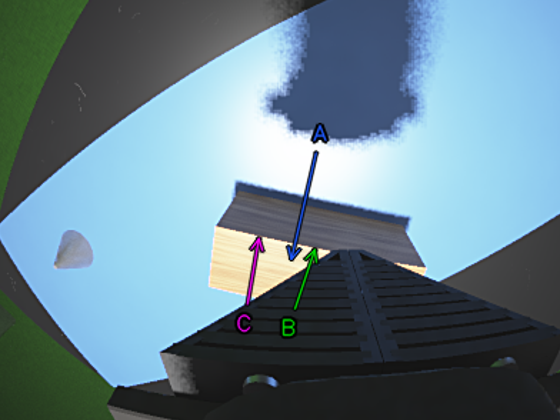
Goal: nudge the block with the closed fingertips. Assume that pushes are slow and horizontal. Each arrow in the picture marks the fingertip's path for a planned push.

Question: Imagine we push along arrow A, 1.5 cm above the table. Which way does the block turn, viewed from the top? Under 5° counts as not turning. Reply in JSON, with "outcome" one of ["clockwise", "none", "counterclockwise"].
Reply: {"outcome": "counterclockwise"}
